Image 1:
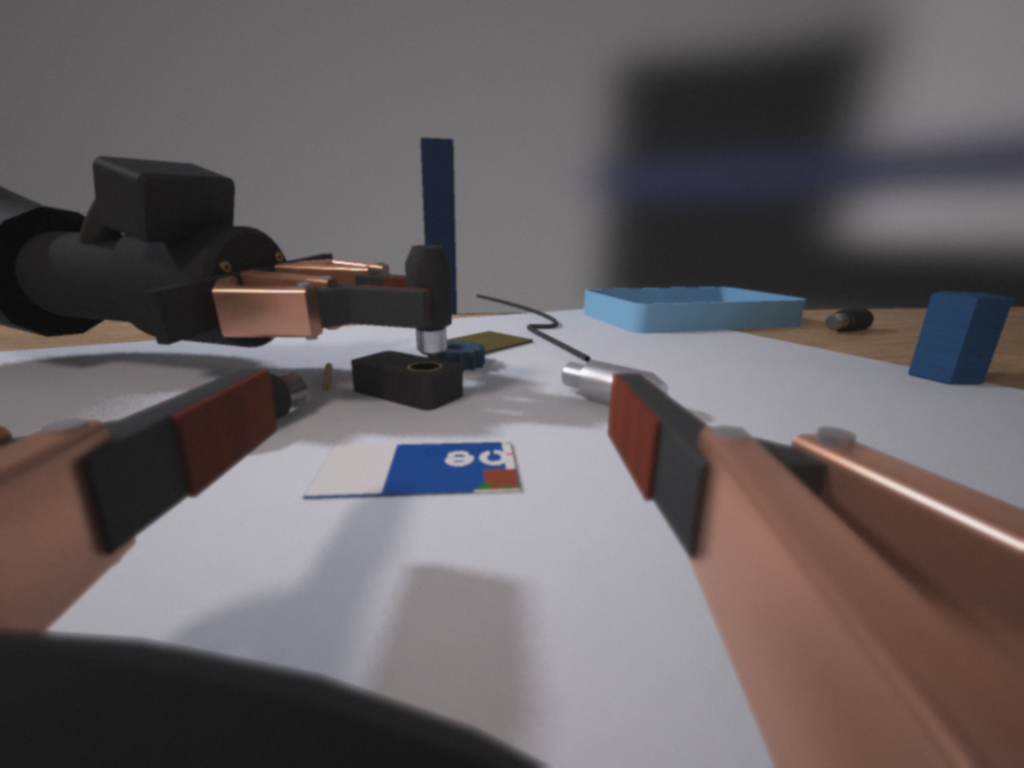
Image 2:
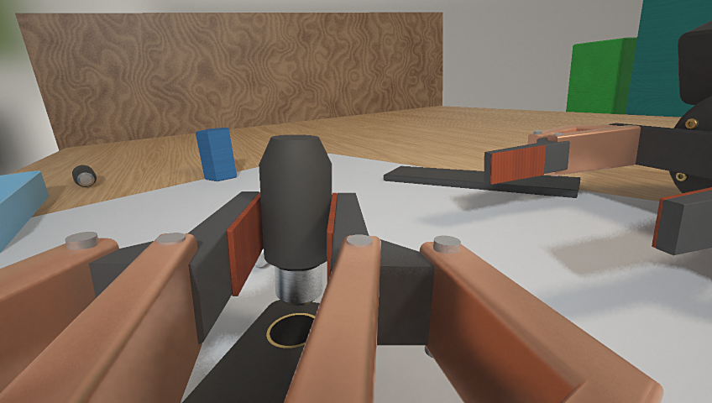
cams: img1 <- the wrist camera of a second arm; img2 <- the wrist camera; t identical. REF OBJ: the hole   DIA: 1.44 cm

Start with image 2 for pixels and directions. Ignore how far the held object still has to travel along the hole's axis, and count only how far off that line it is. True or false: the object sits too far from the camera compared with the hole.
True
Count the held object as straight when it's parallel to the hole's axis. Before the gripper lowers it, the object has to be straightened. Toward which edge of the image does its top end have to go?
Left
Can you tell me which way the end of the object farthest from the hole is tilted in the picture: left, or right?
Right
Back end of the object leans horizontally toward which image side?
Right
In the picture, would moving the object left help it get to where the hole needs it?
Yes
